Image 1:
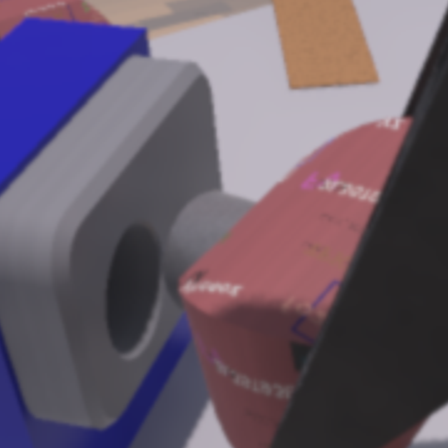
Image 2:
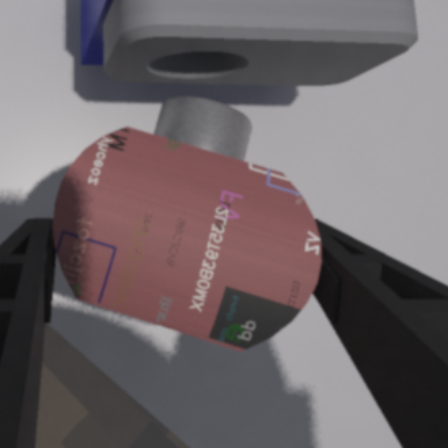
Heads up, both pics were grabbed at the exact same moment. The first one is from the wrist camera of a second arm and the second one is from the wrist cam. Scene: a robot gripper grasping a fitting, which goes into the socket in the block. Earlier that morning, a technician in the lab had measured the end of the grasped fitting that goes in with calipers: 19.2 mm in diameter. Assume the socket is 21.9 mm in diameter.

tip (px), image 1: [201, 251]
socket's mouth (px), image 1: [136, 290]
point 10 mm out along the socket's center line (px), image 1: [193, 299]
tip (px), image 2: [207, 113]
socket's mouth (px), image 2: [197, 65]
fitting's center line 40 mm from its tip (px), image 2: [157, 304]
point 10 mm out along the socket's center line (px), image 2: [198, 108]
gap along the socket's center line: 0.0133 m
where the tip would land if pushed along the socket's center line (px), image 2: [204, 52]
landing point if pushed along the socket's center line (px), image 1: [122, 240]
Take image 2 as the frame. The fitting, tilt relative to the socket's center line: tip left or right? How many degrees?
right, 16°
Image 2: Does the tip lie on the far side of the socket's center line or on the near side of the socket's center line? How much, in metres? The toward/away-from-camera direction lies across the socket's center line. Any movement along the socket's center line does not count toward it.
near side, 0.0104 m
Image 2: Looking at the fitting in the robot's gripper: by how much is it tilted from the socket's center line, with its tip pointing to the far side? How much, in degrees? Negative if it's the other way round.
7
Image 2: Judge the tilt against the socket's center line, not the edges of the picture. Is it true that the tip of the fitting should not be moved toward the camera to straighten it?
No
